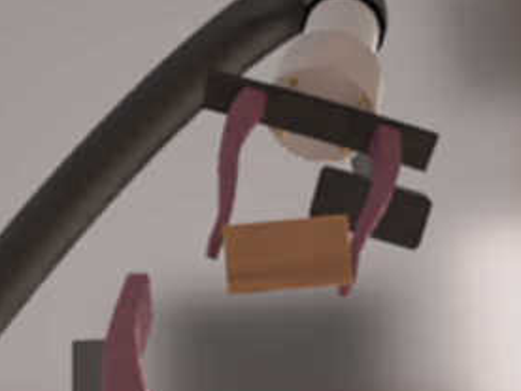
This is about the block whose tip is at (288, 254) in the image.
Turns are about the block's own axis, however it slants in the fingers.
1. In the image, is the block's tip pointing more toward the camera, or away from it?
toward
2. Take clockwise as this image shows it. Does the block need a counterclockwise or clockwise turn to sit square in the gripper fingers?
clockwise
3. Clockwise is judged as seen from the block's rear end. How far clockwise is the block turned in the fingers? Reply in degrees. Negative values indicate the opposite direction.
21
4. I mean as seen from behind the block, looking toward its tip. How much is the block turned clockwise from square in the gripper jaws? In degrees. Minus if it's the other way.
21
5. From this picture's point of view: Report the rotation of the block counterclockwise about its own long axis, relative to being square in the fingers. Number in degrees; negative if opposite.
21
